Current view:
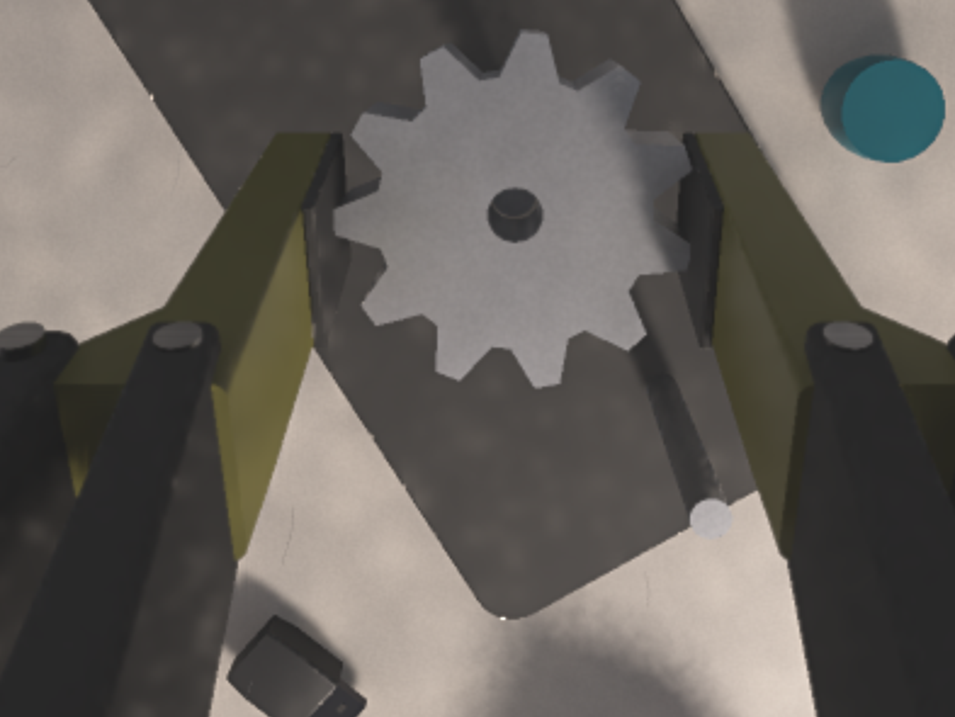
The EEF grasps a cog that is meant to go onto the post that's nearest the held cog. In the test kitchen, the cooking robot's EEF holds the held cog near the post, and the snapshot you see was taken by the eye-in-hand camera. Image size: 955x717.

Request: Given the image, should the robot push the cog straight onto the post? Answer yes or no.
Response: Yes. It's lined up and straight, so push it straight on.
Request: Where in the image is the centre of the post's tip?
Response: (513, 194)
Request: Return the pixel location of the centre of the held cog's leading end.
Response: (514, 194)
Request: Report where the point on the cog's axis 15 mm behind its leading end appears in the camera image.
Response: (515, 214)
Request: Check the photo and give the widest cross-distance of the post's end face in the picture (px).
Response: 44 px
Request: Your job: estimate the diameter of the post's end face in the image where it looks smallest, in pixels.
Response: 43 px
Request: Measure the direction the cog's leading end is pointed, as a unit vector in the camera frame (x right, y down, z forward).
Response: [0.00, -0.14, 0.99]
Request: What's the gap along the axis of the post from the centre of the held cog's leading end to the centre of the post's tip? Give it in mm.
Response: Unclear when looking along the axis: probably 0 to 15 mm. A side view would settle it.
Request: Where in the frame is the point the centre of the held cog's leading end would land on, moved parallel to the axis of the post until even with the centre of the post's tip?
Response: (514, 192)
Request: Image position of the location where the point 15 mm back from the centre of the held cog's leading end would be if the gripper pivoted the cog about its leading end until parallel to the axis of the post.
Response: (514, 214)
